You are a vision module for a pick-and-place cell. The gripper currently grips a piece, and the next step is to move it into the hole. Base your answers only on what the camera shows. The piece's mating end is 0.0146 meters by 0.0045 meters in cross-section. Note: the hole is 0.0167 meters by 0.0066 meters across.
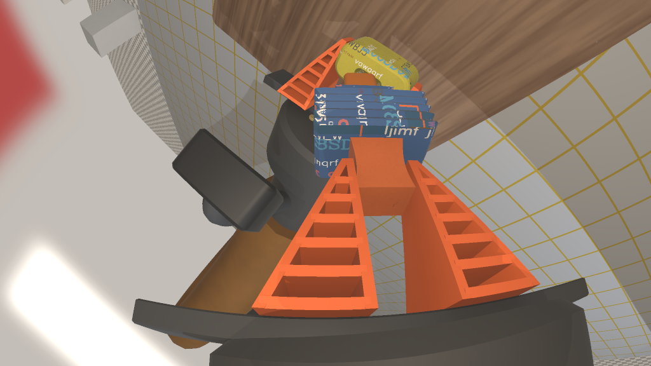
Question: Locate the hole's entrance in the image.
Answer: [367, 79]
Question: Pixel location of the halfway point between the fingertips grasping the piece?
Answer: [377, 171]
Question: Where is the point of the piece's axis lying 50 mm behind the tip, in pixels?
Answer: [374, 156]
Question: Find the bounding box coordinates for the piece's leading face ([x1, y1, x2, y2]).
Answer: [344, 72, 374, 81]
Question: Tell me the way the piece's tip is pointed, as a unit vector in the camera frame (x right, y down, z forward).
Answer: [-0.01, -0.80, 0.59]
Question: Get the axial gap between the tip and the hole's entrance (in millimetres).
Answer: 17.3 mm
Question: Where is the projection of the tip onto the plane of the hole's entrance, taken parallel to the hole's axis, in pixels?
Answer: [373, 67]
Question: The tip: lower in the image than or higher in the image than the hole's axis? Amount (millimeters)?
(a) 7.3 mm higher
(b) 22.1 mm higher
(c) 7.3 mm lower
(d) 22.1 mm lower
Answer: a
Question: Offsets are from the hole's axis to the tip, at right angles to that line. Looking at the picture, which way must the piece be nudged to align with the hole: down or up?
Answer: Down
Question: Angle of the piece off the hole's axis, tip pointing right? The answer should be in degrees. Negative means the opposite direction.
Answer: -31
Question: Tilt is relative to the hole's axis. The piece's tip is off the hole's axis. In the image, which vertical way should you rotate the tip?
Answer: Down
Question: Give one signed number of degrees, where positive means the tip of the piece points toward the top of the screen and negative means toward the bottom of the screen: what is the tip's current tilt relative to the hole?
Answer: 10
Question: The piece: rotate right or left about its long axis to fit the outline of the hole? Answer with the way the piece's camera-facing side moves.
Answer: right
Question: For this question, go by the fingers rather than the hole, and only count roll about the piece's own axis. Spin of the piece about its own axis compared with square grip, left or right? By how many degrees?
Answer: left, 2 degrees
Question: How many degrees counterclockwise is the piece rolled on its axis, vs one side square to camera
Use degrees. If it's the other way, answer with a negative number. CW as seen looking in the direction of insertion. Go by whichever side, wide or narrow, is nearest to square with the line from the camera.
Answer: -15
